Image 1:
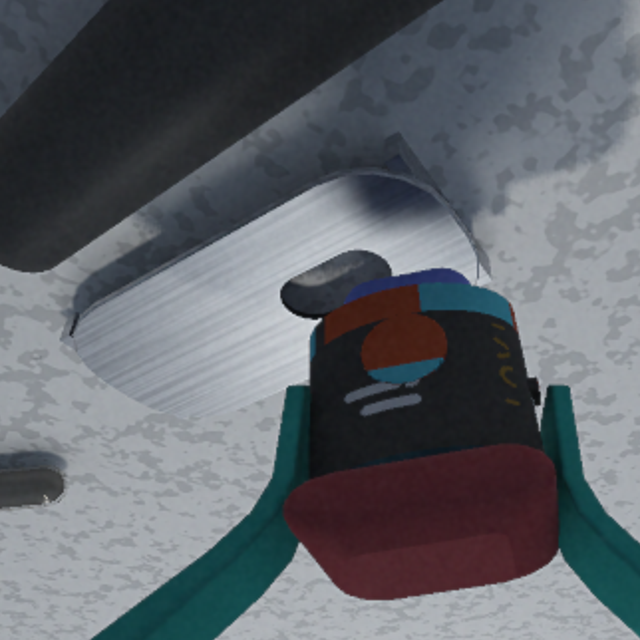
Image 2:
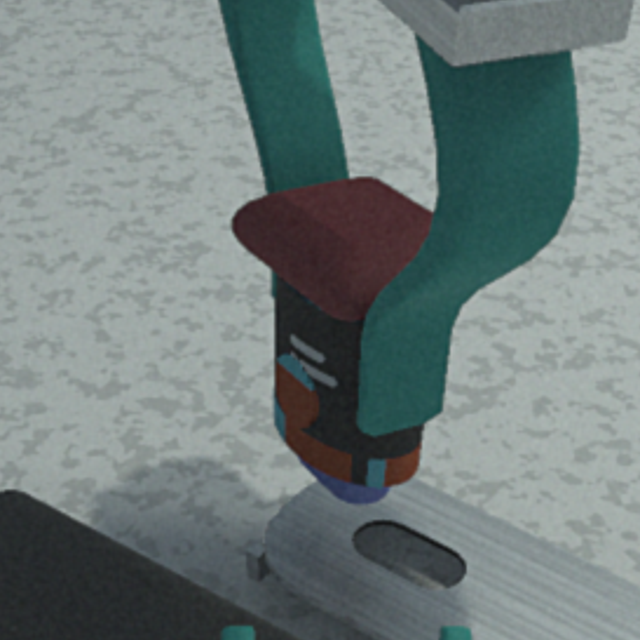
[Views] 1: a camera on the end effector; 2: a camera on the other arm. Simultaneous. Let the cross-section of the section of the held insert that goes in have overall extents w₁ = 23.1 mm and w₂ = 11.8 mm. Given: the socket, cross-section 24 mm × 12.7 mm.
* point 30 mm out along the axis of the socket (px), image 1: [328, 410]
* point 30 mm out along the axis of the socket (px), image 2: [423, 425]
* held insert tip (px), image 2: [342, 472]
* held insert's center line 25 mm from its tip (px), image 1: [420, 413]
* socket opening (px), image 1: [335, 286]
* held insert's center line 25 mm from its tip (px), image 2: [350, 353]
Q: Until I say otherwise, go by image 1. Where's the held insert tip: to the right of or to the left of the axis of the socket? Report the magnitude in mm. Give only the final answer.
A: 13 mm right
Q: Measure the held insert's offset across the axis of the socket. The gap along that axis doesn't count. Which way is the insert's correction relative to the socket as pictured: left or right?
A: Left
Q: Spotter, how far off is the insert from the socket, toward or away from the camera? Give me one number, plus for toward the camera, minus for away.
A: +9 mm
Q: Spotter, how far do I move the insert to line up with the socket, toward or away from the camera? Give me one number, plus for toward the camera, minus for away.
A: -9 mm
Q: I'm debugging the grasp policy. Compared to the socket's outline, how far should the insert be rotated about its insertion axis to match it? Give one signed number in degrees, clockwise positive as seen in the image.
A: -21°
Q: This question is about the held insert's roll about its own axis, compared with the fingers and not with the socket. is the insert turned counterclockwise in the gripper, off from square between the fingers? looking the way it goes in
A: yes
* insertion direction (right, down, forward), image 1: [-0.04, -0.78, 0.62]
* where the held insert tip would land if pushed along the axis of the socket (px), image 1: [406, 251]
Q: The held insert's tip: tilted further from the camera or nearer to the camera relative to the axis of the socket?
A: nearer
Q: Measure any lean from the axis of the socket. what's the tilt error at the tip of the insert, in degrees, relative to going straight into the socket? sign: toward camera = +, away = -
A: +2°
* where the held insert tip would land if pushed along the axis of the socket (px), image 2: [340, 518]
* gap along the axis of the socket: 12 mm
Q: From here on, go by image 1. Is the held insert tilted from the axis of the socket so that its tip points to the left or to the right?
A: left
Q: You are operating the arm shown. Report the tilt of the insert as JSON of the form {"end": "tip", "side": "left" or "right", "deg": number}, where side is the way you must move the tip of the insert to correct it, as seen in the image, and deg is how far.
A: {"end": "tip", "side": "right", "deg": 3}
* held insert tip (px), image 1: [407, 296]
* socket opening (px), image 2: [408, 553]
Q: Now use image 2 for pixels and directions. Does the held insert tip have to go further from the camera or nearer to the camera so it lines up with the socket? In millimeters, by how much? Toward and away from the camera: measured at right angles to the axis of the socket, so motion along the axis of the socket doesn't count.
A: 9 mm nearer
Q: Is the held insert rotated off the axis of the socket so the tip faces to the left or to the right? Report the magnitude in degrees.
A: 1° left
